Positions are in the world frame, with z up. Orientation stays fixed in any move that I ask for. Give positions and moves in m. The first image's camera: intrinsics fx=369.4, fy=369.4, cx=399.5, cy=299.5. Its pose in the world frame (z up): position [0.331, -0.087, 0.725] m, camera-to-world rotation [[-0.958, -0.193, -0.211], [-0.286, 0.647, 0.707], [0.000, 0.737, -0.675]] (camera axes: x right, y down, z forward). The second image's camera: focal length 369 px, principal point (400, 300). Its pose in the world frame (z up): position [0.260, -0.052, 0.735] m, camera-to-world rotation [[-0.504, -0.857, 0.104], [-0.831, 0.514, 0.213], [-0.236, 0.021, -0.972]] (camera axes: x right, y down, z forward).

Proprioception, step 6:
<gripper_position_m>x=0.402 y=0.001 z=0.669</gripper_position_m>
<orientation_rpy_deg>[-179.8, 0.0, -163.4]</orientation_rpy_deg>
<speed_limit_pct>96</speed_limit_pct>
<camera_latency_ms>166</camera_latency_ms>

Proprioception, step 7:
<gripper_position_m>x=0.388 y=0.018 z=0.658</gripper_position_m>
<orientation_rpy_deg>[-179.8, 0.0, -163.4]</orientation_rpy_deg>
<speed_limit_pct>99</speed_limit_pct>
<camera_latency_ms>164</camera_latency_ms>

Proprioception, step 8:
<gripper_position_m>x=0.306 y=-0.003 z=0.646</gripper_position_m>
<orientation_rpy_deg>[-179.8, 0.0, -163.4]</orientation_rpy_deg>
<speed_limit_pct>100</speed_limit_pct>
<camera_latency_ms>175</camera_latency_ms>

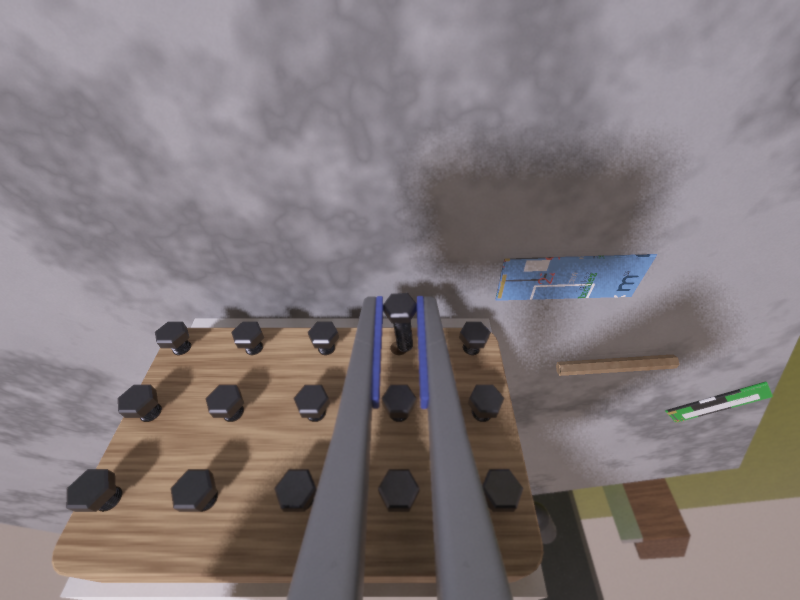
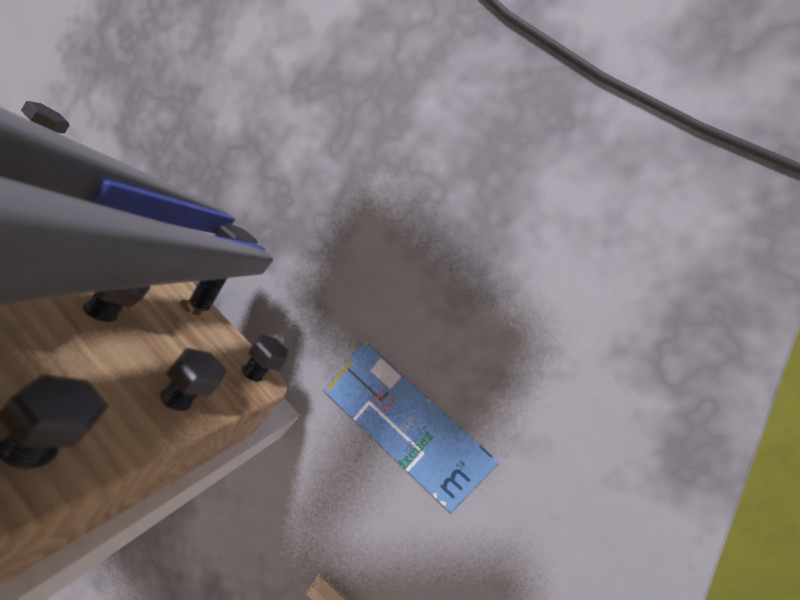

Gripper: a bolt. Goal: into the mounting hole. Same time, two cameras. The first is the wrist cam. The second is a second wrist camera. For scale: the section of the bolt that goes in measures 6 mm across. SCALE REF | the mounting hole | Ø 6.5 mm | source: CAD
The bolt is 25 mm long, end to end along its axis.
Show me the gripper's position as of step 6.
x=0.402 y=0.001 z=0.669

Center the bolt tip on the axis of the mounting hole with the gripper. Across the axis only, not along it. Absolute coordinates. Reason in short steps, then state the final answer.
Now at x=0.306 y=-0.003 z=0.646
Move by x=0.002 y=0.001 z=-0.001
x: 0.306 + 0.002 = 0.308
y: -0.003 + 0.001 = -0.002
z: 0.646 - 0.001 = 0.645
Final answer: x=0.308 y=-0.002 z=0.645

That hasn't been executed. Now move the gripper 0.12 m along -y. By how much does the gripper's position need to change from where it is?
x=0.000 y=-0.120 z=0.000
